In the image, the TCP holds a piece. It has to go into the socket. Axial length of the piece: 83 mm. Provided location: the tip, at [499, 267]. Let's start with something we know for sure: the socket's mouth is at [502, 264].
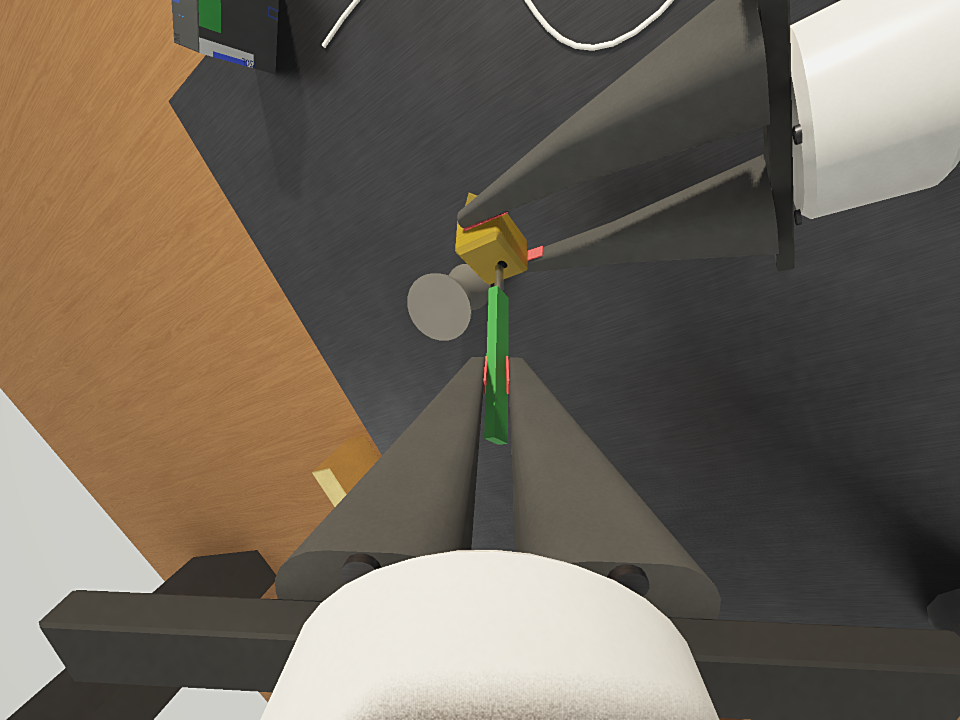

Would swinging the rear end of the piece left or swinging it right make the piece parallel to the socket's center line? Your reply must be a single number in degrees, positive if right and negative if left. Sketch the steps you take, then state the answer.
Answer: Tip at [499, 267]
50 mm back along its center line: [497, 363]
If it were straight, that would be at [498, 361]
The difference has a component of 0.8 px left
At about 2.39 px/mm, that's 0.8 / 2.39 = 0.3 mm
Its rear end leans asin(0.3 / 50) = 0° that way
Answer: 0
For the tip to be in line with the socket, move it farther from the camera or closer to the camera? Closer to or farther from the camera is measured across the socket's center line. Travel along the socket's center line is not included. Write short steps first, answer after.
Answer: Tip at [499, 267], socket at [502, 264]
Gap along the axis ≈ 0.2 mm
Pushed straight in, it lands at [499, 266]
Its miss has a component of 2.2 px farther from the camera
Scale that way ≈ 1.41 px/mm
Offset = 2.2 / 1.41 = 1.6 mm
Answer: closer
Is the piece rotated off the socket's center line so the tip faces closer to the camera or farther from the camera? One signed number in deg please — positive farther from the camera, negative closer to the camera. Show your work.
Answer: If it were straight, the piece would be seen about 50° from end-on
It's seen about 52° from end-on
Its rear end leans 52 - 50 = 2° farther from the camera, so its tip points closer to the camera
Answer: -2
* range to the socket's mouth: 19.1 cm
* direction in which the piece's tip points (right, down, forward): [0.04, -0.91, 0.42]
